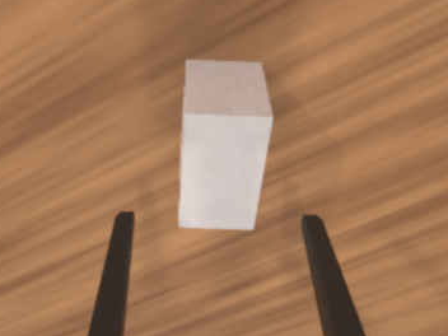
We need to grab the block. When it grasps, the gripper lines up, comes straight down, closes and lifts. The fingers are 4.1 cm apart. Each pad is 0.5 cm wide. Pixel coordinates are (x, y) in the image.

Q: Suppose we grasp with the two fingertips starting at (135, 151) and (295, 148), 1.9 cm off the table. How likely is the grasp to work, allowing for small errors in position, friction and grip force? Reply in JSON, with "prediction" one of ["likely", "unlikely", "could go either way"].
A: {"prediction": "likely"}
